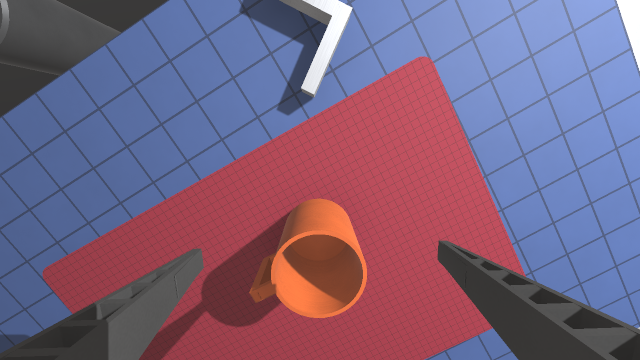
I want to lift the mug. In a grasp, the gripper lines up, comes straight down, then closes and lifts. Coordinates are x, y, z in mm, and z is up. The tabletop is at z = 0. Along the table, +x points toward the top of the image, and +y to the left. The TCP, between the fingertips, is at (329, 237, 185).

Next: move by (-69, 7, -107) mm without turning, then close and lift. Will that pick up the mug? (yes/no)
yes

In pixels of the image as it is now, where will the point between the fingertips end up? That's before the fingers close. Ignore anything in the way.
(311, 268)

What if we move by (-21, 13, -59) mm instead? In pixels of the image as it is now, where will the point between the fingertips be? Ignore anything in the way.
(301, 242)

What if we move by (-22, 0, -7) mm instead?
(320, 287)

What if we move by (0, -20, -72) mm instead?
(345, 208)

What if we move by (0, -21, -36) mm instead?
(354, 226)
